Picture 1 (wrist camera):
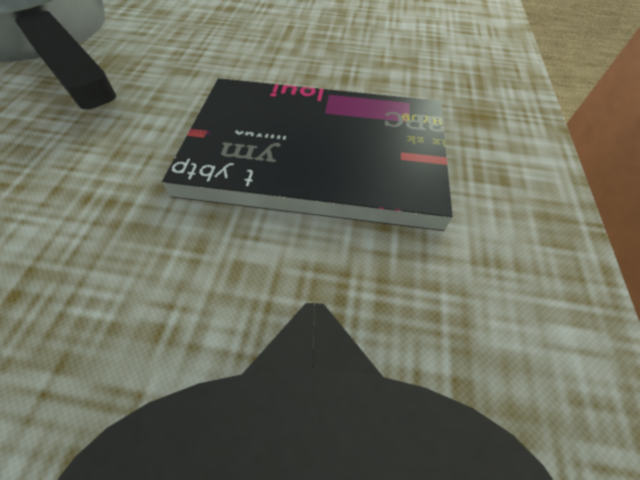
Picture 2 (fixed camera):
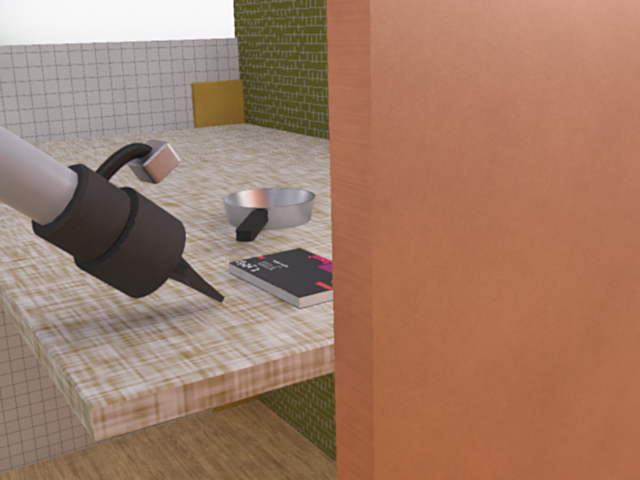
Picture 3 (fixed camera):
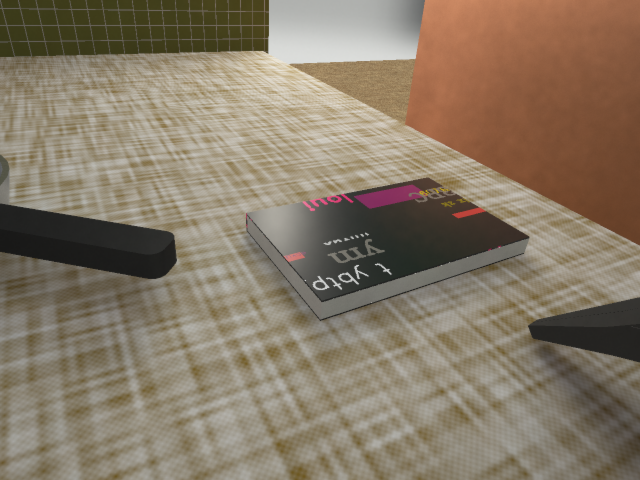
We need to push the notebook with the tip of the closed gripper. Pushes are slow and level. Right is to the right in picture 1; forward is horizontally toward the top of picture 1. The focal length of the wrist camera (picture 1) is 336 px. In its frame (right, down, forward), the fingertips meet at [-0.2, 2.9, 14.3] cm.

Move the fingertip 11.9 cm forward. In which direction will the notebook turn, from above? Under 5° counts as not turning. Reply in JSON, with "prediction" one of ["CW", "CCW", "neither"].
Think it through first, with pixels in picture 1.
The push goes from [314, 308] to [316, 127].
In picture 1, it goes mostly up.
The center of mass is at [316, 145].
The push's line passes through the center of mass.
Pushing up, through the center of mass, slides it with almost no turn.
Answer: {"prediction": "neither"}
